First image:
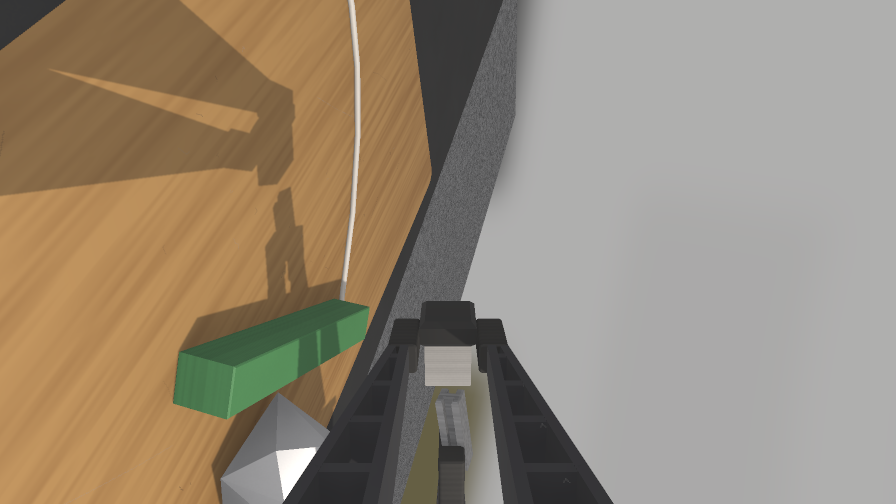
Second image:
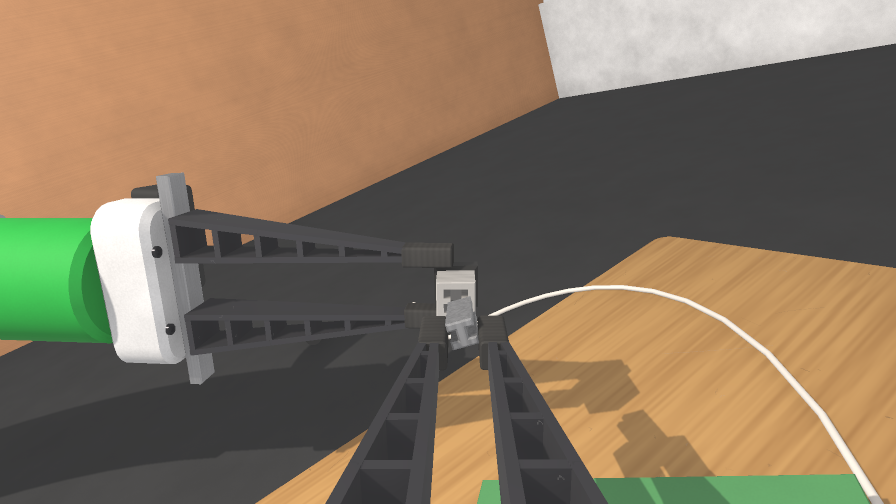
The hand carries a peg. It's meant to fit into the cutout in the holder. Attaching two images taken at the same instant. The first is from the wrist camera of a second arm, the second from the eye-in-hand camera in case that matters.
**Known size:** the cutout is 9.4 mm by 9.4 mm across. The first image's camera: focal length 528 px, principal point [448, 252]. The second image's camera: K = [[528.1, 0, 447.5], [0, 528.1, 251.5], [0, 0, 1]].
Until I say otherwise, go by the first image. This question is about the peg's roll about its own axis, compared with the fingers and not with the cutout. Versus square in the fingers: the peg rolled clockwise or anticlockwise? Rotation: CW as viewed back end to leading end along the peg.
Anticlockwise
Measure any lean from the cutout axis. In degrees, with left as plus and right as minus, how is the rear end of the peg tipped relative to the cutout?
-7°
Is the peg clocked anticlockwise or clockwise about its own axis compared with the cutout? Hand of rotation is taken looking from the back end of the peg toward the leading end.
Anticlockwise
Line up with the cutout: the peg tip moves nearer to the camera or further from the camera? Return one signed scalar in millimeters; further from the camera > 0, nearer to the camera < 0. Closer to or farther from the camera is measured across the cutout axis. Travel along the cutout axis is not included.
-2.4
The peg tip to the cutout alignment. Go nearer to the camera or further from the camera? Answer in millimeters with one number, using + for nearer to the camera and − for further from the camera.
2.4
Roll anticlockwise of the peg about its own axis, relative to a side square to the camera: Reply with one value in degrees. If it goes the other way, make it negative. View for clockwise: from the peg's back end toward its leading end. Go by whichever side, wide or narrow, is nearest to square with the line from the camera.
20
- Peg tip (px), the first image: [449, 395]
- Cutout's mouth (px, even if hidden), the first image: [448, 373]
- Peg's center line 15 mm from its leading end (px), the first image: [454, 429]
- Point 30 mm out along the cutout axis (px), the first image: [448, 444]
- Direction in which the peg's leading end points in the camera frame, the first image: [-0.13, -0.93, -0.34]
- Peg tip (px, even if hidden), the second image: [462, 309]
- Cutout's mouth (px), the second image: [455, 301]
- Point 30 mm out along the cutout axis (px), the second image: [455, 333]
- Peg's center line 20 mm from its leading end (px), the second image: [462, 325]
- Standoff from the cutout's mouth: 10.4 mm
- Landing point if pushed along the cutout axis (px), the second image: [462, 299]
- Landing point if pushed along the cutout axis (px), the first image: [449, 369]
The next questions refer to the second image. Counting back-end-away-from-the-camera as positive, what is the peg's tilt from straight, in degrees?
-7 degrees
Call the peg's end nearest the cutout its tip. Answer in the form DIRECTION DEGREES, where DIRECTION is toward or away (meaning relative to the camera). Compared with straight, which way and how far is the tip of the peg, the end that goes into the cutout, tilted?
away 7
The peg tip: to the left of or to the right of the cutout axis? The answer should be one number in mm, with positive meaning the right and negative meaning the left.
2.4
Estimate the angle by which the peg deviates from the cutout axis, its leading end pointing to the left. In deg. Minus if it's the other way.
0
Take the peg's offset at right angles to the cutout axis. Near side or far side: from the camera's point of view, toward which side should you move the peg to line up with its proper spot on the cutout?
Far side
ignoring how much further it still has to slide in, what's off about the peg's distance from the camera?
it's too close
